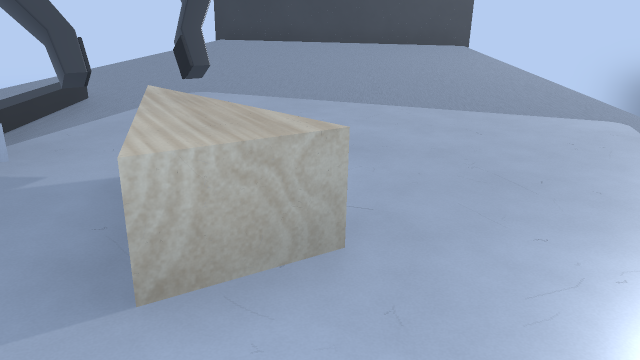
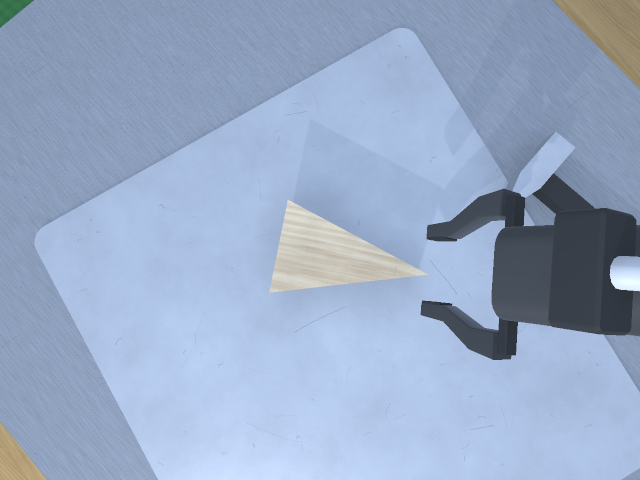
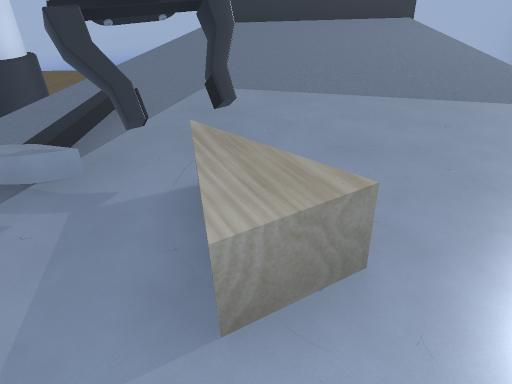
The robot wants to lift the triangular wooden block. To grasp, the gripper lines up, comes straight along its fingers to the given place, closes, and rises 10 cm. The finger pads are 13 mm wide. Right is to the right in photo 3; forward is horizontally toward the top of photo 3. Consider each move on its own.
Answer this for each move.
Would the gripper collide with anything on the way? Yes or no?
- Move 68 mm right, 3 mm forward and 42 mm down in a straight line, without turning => Yes
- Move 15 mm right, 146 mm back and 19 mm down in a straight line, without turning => Yes
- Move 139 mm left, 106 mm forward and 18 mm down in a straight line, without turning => No
